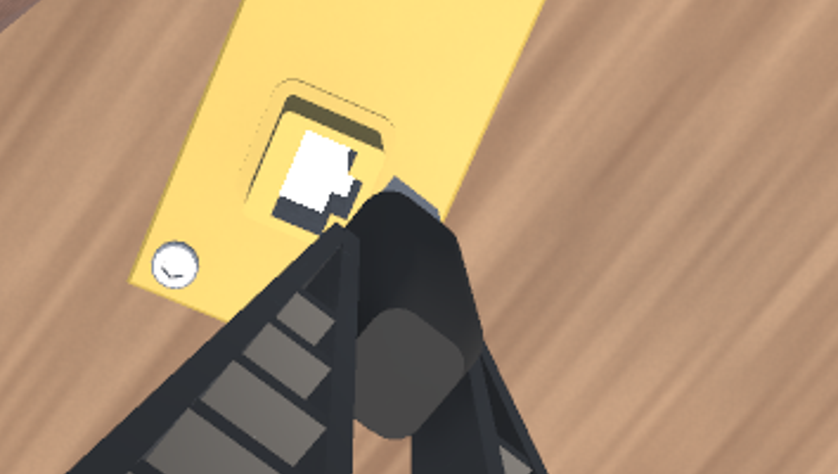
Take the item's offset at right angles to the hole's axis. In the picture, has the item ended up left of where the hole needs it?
No
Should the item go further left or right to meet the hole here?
left
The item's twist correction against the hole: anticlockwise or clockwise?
The twist correction is anticlockwise.
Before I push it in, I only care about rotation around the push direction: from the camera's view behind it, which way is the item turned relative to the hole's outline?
Clockwise
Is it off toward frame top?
No
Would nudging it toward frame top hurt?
No
